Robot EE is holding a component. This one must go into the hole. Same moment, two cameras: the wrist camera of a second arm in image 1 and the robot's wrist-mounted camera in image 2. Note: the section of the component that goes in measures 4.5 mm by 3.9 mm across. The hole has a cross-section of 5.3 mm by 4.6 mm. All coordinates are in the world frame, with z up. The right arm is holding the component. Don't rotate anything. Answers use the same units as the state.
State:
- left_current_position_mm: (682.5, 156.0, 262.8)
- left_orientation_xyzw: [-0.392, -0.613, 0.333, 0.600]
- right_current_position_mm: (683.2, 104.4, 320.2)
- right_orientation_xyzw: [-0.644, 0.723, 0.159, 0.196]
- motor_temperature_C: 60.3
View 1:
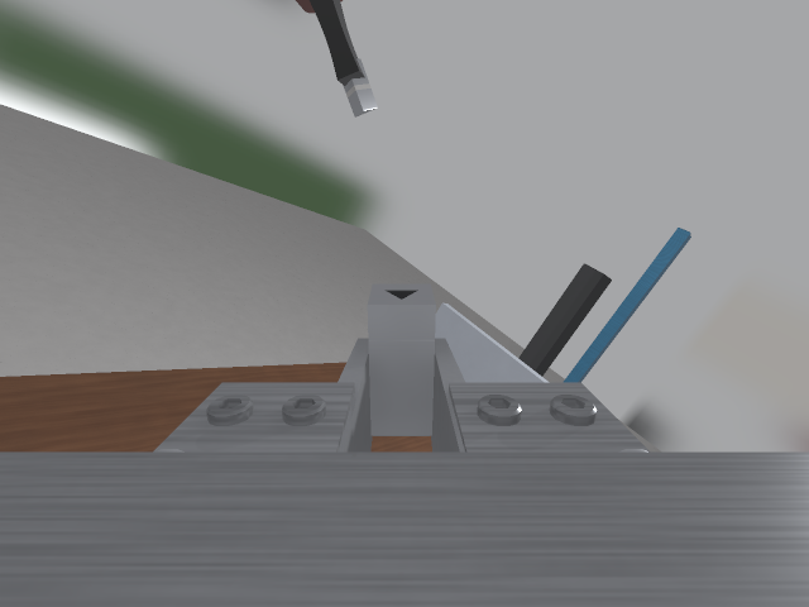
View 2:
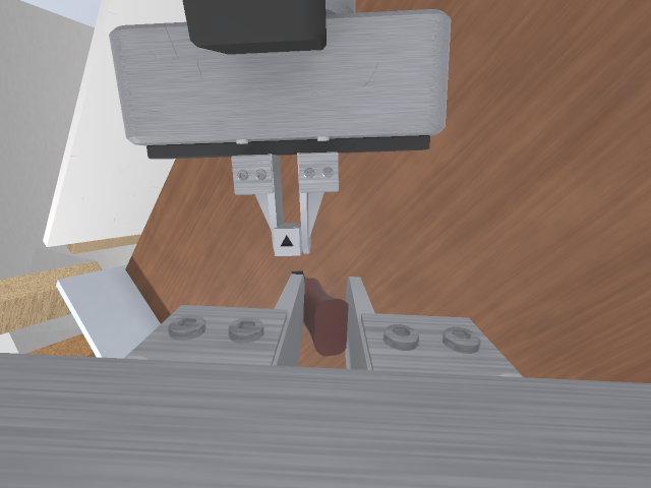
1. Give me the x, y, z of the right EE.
(683.2, 104.4, 320.2)
